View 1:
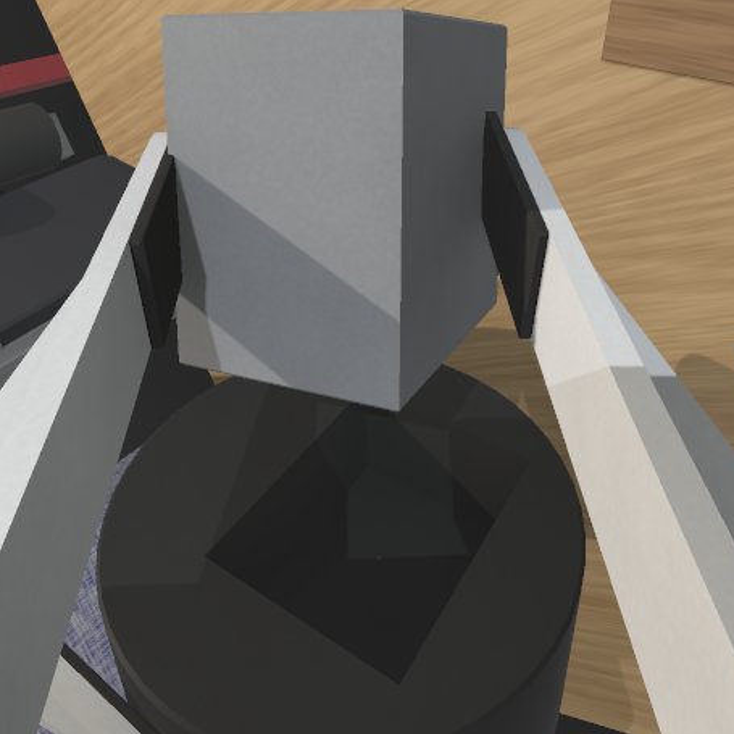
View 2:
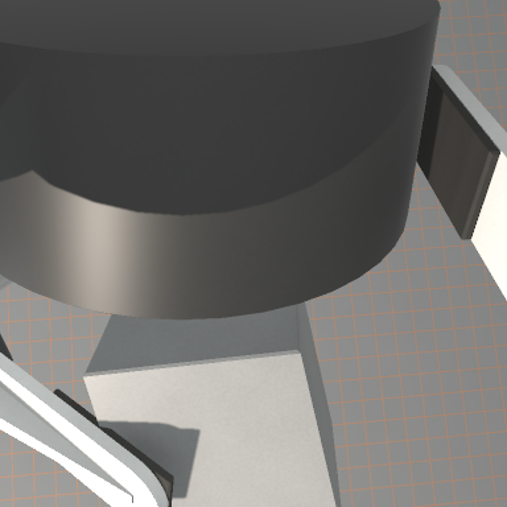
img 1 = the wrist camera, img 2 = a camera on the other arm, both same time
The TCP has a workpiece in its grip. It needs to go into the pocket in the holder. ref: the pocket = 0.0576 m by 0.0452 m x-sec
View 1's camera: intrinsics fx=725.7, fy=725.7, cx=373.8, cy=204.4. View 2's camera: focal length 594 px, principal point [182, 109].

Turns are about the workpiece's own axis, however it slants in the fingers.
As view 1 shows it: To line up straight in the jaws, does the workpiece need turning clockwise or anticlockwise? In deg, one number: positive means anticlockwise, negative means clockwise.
28
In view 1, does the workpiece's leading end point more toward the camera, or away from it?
away
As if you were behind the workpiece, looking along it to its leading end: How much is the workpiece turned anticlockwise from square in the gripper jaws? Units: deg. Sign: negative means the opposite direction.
-28
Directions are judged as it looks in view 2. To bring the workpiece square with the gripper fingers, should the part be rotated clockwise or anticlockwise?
clockwise
